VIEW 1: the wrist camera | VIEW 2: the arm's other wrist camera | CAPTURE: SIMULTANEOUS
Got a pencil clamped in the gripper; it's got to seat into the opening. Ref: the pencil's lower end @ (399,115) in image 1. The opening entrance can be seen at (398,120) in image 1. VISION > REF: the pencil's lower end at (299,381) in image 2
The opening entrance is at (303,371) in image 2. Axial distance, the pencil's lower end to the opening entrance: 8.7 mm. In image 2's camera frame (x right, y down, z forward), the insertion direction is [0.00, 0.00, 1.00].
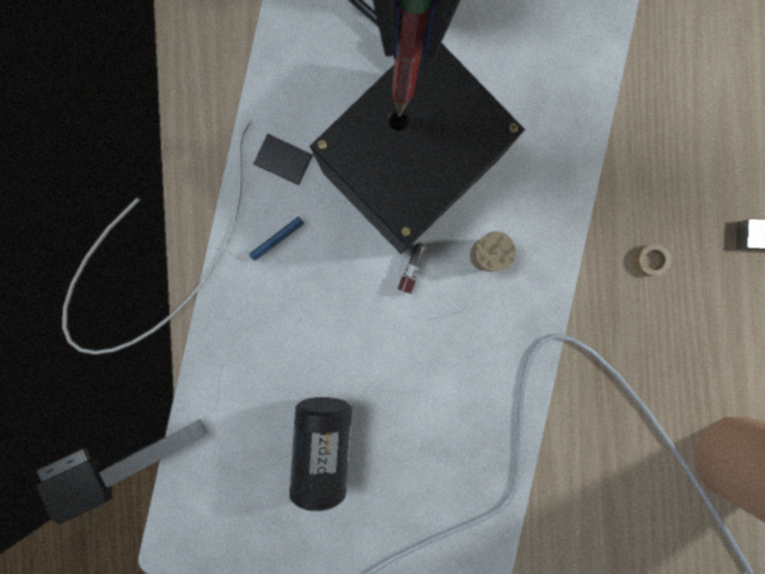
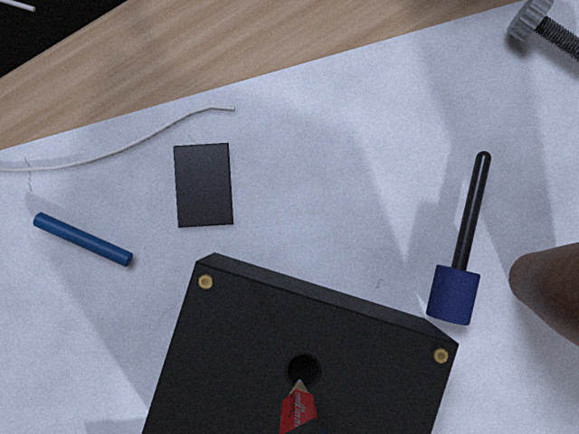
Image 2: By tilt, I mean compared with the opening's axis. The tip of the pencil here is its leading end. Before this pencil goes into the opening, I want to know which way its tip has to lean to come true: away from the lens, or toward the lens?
Away from the lens
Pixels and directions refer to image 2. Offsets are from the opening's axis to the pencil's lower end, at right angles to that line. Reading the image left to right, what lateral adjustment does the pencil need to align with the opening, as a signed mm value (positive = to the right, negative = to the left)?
+1 mm
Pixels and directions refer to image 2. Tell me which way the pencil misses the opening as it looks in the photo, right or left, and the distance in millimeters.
Left, 1 millimeter
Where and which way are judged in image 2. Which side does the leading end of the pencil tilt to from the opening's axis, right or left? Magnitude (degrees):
Right, 1°
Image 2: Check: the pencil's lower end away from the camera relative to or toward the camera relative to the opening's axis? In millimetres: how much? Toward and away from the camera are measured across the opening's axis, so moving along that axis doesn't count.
Away, 1 mm
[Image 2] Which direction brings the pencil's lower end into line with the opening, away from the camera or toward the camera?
Toward
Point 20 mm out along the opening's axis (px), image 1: (400,101)
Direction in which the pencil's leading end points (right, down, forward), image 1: [-0.02, -0.03, 1.00]
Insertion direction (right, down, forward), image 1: [0.00, 0.00, 1.00]
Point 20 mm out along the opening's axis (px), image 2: (304,389)
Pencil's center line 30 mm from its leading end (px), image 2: (299,417)
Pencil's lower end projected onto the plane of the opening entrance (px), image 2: (299,373)
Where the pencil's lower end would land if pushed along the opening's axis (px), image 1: (398,122)
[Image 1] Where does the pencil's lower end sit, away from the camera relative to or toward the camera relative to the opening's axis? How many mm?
Toward, 2 mm
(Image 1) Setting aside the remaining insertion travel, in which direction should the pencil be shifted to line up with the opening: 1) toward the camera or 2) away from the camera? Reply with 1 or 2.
2
